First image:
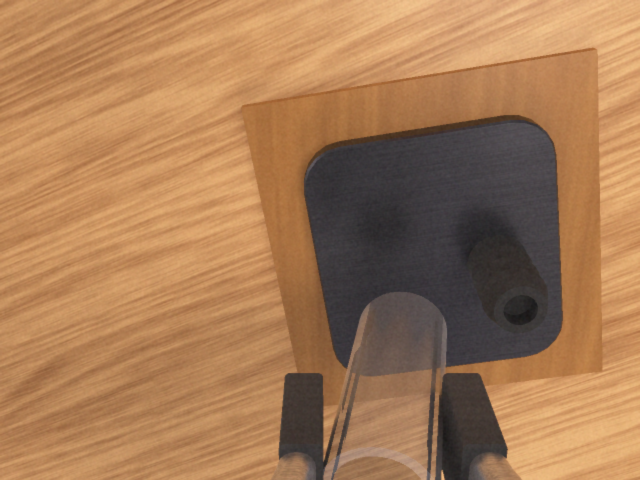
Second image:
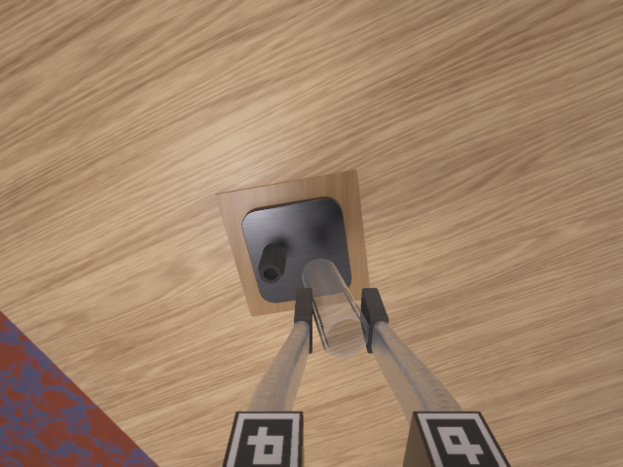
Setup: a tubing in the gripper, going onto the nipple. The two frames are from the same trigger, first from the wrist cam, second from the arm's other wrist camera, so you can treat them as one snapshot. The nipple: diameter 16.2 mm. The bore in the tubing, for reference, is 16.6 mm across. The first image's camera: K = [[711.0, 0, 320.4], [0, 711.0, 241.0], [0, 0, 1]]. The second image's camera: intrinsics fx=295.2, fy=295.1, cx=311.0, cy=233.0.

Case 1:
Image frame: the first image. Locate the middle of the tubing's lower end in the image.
(402, 329)
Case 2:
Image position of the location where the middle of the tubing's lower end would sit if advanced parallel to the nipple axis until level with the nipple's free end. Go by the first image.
(400, 318)
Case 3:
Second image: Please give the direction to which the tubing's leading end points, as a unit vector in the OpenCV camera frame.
[-0.18, -0.34, 0.92]
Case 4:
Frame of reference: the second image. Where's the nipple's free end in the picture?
(270, 274)
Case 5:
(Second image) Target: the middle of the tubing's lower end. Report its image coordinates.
(319, 274)
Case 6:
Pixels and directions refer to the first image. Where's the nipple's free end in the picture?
(520, 310)
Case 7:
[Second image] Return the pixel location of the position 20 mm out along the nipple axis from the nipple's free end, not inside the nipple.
(266, 293)
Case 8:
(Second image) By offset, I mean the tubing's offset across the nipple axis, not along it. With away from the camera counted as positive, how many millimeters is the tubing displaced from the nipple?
-4.6 mm
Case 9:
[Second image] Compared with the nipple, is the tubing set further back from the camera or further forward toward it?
Further forward
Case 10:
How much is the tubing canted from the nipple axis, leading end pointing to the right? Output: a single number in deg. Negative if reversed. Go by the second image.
-9
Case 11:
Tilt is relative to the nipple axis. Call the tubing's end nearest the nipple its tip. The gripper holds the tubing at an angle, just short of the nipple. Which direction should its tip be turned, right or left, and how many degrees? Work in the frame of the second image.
Right, 9 degrees
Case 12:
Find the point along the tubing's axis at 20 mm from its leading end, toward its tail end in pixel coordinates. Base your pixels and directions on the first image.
(395, 380)
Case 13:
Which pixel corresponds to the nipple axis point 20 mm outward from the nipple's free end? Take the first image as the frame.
(543, 356)
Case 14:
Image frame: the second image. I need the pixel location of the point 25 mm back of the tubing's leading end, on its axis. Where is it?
(330, 299)
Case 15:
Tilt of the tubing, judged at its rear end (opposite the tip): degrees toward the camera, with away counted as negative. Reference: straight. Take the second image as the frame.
2°
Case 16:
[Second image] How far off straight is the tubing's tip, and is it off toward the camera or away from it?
2°, away from the camera
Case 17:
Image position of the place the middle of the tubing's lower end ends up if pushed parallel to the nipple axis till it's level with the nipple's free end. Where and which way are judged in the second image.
(319, 269)
